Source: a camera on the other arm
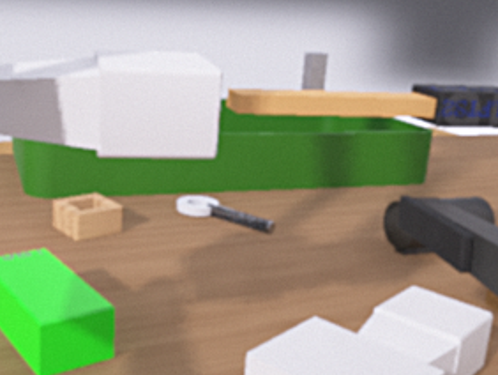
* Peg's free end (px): (232, 100)
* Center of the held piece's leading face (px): (205, 102)
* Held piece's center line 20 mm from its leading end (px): (100, 100)
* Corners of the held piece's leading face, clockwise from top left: (197, 52), (223, 70), (215, 160), (191, 128)
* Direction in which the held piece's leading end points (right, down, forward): [0.98, 0.00, 0.18]
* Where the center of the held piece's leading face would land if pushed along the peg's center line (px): (298, 104)
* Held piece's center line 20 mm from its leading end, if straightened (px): (100, 100)

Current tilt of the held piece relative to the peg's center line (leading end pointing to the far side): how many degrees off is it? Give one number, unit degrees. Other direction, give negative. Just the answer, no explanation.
0

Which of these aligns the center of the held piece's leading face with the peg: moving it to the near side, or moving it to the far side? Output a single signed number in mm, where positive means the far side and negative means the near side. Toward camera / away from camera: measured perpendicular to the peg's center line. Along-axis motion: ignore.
49

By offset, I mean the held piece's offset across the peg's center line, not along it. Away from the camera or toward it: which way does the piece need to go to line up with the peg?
away

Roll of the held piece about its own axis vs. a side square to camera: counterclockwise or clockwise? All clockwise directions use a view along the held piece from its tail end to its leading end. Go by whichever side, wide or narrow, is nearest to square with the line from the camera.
Clockwise
